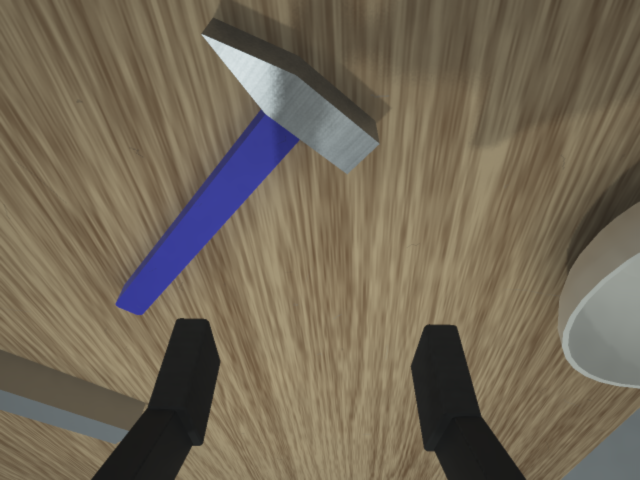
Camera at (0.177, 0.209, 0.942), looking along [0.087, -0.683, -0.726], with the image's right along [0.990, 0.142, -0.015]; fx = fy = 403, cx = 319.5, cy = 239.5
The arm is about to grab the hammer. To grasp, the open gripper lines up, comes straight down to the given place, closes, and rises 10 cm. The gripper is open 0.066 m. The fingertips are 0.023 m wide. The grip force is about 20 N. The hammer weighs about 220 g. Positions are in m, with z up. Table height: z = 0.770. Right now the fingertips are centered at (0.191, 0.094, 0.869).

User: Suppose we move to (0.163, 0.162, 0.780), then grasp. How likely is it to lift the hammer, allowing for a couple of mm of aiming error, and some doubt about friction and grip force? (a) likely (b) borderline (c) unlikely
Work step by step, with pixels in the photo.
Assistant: Open fingertips: (180, 23) and (359, 27)
Their height above the table: 0.010 m
Way in: clear.
The fingers overlap it by 0.010 m from their tips.
Width at the pads: 0.022 m
Once gripped, the pads press on it about 15° from head-on.
Weight: about 220 g
Center of mass: (288, 124), 0.038 m horizontally from the middle of where it's gripped
The pads can hold that.
Answer: a

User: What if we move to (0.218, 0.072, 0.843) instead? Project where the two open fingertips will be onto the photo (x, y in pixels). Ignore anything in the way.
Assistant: (294, 321) and (451, 324)

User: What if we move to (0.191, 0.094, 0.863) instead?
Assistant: (219, 325) and (413, 330)

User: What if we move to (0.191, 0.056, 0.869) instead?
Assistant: (218, 394) and (387, 398)

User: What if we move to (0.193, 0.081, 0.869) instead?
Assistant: (222, 362) and (411, 366)
